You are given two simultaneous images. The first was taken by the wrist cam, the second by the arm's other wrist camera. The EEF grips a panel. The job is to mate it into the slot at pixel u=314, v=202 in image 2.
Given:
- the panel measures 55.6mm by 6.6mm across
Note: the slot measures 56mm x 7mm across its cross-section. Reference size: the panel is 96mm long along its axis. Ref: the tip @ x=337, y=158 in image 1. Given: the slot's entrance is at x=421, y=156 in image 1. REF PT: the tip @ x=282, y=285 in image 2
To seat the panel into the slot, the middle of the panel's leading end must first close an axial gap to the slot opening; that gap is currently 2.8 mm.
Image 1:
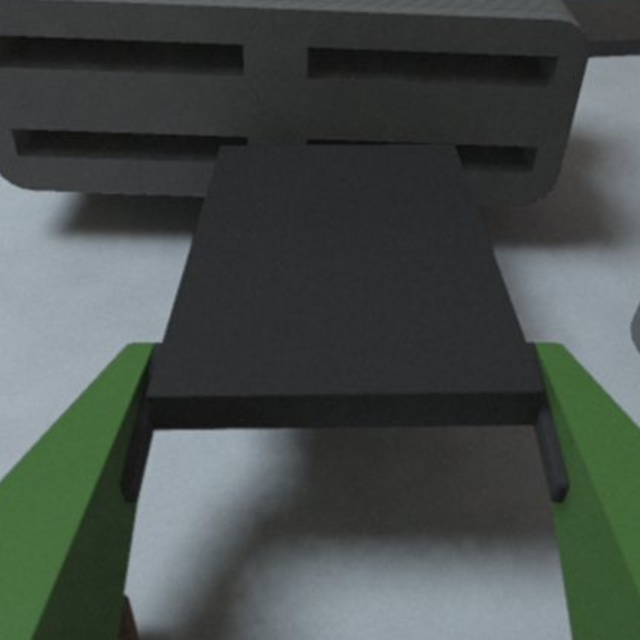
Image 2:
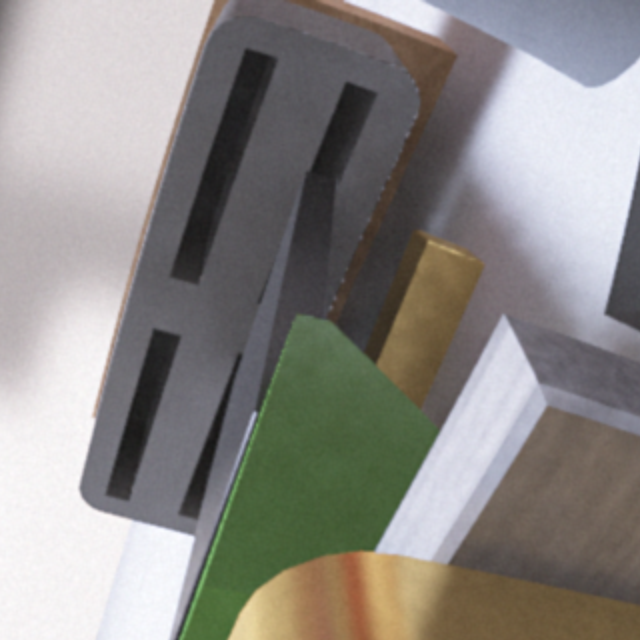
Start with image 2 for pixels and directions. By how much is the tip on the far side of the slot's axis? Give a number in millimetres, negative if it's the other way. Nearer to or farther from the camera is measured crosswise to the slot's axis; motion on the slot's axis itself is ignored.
19.0
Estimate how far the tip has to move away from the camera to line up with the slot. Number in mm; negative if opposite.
-19.0
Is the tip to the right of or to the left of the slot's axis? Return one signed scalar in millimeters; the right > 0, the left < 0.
-7.7
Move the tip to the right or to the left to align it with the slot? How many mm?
right, 7.7 mm
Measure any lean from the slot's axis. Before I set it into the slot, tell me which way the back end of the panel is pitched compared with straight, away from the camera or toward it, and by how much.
Toward the camera by 2°
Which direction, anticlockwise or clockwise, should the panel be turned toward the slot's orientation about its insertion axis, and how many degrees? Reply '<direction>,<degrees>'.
clockwise,2
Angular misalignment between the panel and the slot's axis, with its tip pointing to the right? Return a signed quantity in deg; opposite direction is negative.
5
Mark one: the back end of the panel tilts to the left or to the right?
left
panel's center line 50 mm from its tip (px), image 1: x=340, y=258
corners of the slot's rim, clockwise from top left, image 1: x=306, y=138, x=538, y=146, x=532, y=173, x=306, y=166
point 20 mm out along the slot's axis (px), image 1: x=428, y=197
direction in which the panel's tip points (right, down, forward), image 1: [-0.02, -0.62, 0.78]
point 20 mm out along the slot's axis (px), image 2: x=317, y=237
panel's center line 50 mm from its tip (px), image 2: x=257, y=402
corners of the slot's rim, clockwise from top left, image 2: x=345, y=81, x=378, y=92, x=286, y=312, x=257, y=303
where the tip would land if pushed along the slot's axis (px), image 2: x=282, y=280
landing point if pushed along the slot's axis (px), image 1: x=337, y=153
